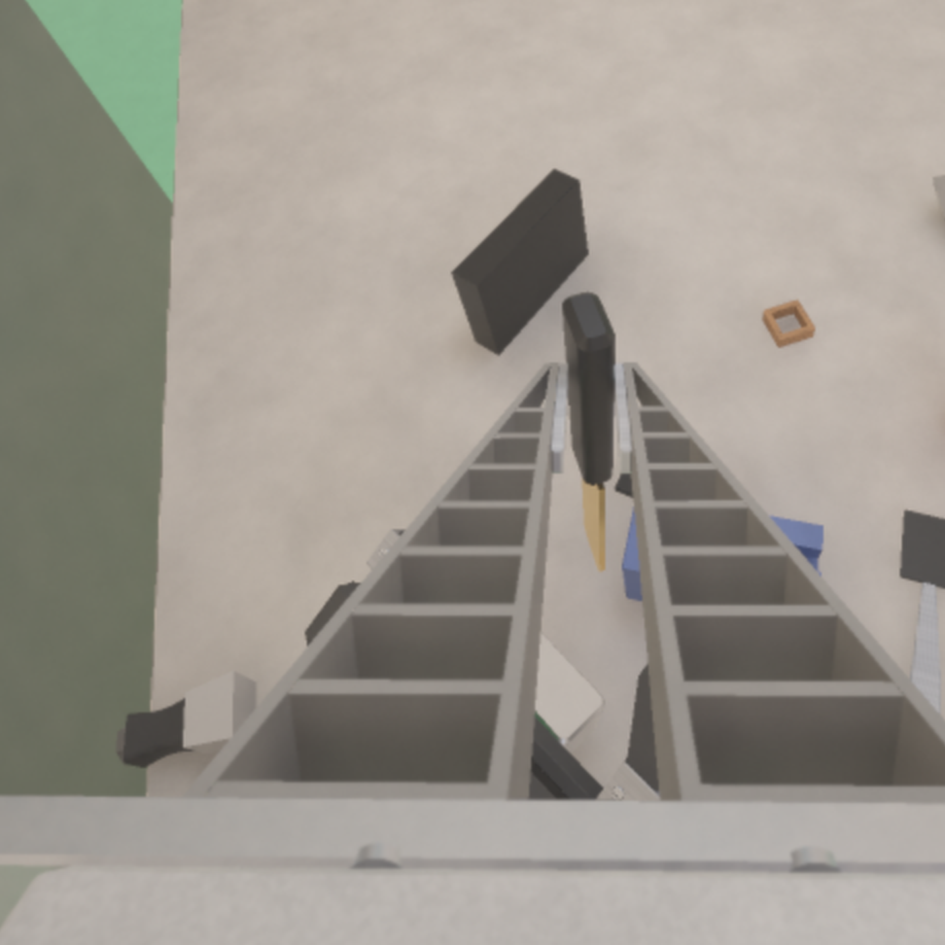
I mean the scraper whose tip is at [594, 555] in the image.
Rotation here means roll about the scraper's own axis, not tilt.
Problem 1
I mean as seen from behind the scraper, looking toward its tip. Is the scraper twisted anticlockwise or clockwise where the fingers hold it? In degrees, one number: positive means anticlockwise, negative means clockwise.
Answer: +18
